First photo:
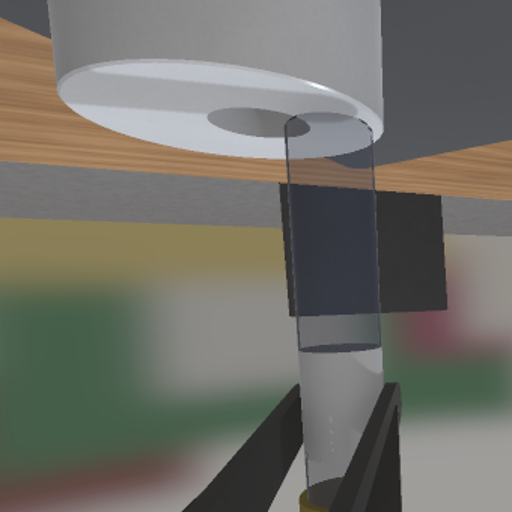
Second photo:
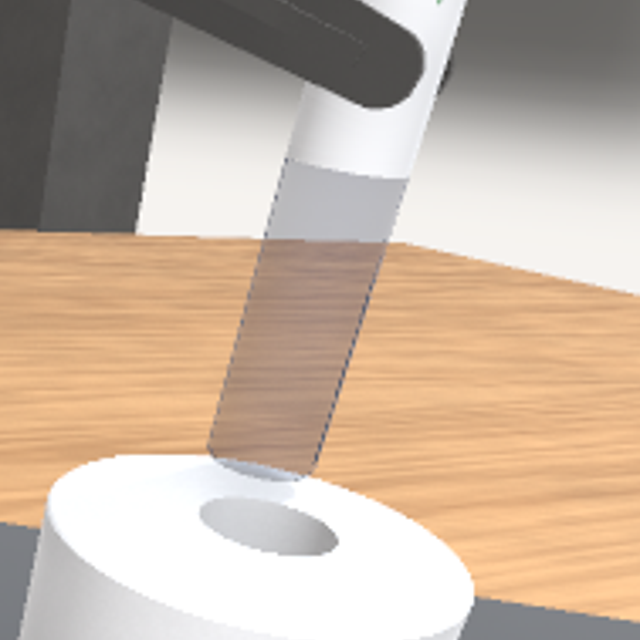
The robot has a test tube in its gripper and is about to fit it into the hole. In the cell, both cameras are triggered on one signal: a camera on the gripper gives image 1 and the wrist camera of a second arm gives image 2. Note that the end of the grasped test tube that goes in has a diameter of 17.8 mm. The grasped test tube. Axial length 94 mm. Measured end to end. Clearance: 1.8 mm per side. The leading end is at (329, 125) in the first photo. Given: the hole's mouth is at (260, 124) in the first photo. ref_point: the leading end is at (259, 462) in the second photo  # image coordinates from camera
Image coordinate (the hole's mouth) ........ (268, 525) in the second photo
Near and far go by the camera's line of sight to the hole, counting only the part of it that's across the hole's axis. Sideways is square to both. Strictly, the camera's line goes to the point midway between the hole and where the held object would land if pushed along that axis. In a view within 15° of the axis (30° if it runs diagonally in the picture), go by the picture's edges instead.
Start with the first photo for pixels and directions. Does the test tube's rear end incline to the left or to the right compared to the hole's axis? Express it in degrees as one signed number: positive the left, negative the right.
-1
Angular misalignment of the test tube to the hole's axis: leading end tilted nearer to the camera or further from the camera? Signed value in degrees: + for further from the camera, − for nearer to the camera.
0
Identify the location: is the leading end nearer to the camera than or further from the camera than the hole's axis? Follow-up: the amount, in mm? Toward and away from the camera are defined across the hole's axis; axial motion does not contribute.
Nearer, 14 mm
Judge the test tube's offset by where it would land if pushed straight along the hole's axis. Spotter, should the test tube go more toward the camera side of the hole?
No
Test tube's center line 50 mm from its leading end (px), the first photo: (341, 363)
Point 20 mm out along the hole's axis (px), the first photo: (265, 216)
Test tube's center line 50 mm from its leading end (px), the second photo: (354, 139)
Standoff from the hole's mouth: 3 mm
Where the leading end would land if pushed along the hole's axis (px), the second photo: (254, 478)
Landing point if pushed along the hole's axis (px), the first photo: (328, 110)
